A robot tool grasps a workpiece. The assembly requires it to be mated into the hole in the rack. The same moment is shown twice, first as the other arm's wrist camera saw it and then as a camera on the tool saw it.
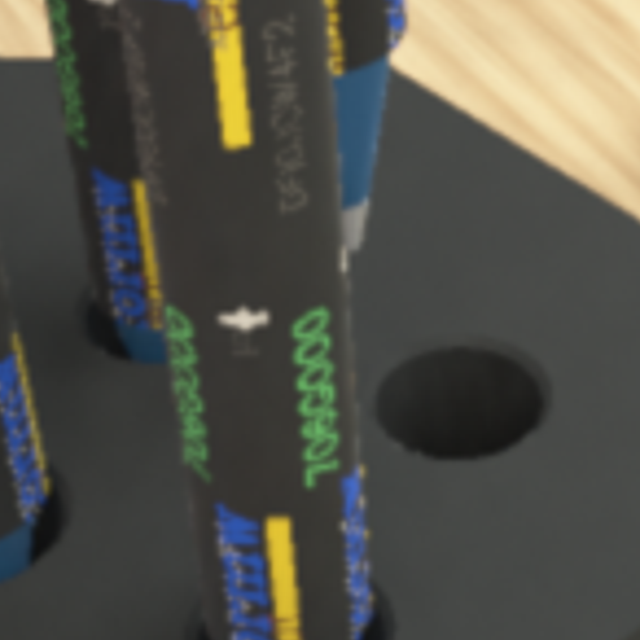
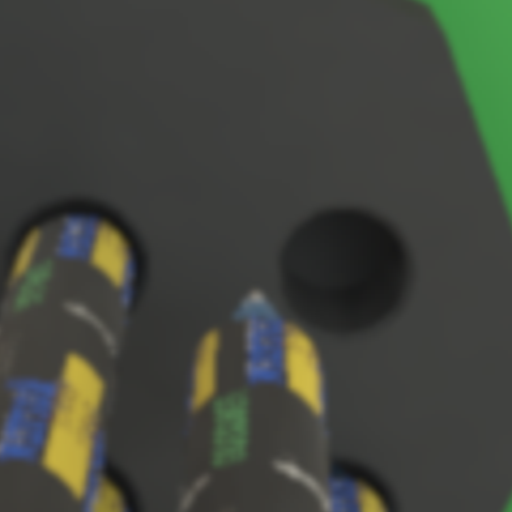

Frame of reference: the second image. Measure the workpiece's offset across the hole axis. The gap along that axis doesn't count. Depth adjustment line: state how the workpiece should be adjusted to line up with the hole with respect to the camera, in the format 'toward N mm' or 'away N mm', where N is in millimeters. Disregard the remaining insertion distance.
away 2.2 mm

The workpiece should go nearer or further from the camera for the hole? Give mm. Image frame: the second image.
Further, 2.2 mm.

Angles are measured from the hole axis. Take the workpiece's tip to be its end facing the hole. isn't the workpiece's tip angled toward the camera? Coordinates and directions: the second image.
yes

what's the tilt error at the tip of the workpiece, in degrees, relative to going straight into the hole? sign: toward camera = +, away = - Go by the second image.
+4°

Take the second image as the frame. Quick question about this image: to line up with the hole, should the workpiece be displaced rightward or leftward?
It should be displaced rightward.

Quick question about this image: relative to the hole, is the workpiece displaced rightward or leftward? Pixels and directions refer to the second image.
It's displaced leftward.
